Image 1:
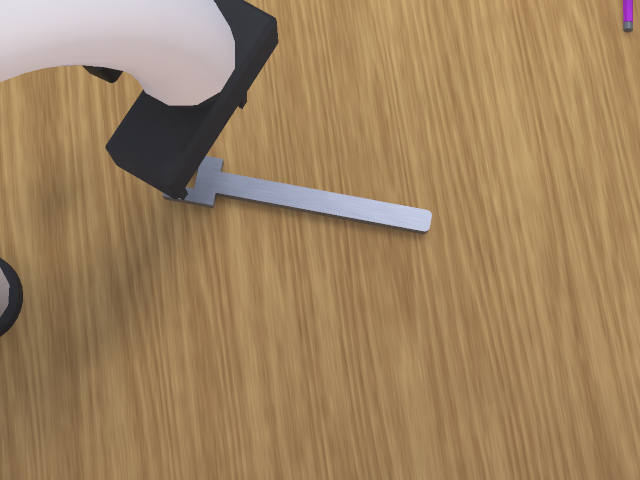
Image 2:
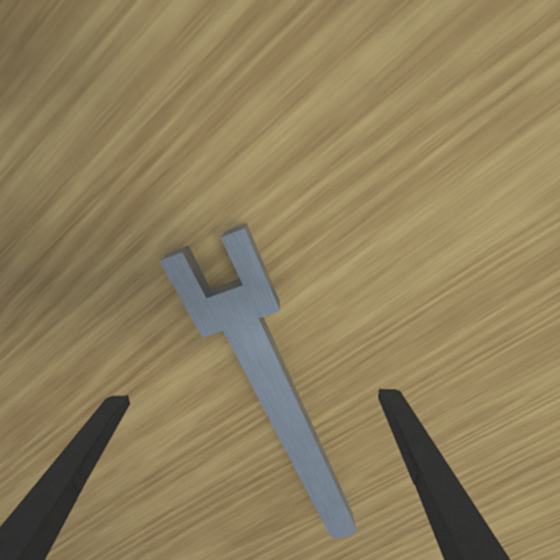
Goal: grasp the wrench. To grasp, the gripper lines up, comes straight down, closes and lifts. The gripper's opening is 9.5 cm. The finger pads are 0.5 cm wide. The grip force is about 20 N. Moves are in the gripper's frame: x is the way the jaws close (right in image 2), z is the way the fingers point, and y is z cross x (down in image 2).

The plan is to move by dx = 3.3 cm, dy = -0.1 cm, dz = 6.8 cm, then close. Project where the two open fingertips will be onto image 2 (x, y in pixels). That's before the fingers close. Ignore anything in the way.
(236, 310) and (399, 306)

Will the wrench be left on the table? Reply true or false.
true

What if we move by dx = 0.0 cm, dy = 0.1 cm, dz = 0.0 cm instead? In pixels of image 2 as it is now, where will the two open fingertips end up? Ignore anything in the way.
(130, 402) and (377, 396)

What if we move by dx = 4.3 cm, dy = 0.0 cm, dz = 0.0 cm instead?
(243, 396) and (490, 390)

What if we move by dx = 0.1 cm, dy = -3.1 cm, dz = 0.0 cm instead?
(114, 329) and (389, 323)

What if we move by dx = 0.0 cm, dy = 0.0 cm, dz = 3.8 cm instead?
(162, 342) and (355, 338)
